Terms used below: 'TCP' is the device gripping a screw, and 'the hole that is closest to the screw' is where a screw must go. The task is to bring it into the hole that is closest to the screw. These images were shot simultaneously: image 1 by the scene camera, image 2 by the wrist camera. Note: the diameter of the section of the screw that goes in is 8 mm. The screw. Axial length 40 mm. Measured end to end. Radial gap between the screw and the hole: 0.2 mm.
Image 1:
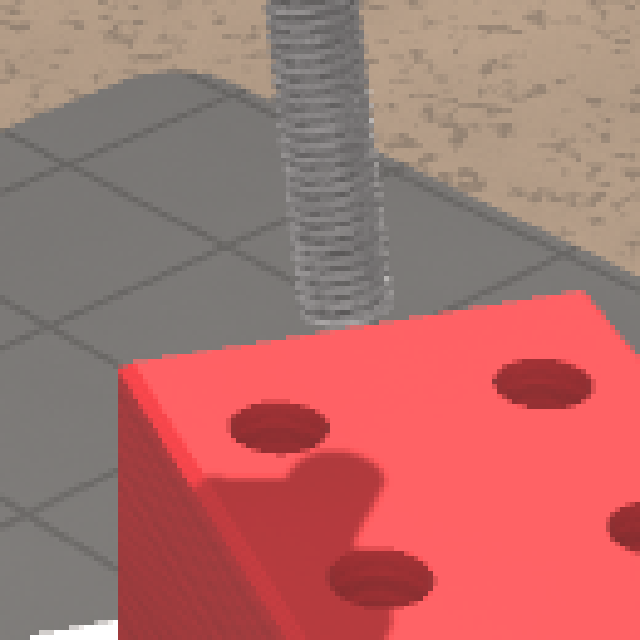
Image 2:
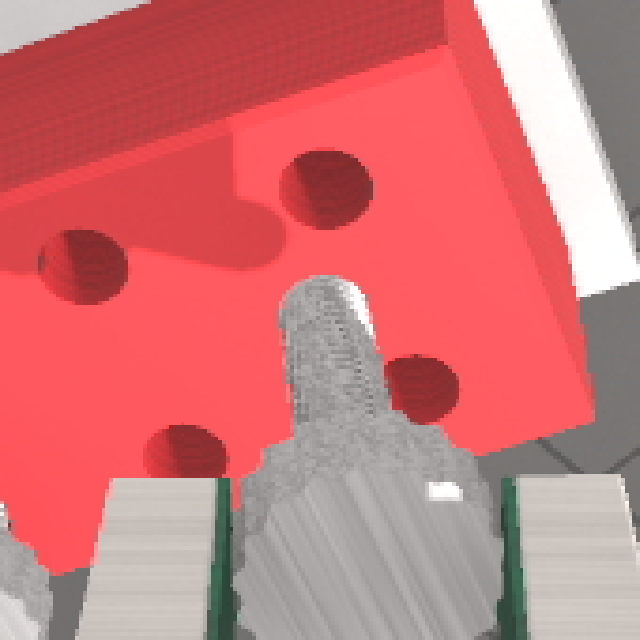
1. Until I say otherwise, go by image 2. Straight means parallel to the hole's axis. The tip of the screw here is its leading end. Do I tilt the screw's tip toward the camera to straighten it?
Yes.

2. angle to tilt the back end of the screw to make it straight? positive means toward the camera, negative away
-7°

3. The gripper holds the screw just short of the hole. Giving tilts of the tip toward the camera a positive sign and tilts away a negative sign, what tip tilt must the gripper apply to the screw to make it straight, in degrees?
+7°

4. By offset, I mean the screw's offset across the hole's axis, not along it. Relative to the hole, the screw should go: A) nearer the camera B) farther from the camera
A

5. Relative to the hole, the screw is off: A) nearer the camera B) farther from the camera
B

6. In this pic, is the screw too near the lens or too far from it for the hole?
Too far

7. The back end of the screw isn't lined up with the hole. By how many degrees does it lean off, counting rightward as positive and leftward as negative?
+5°
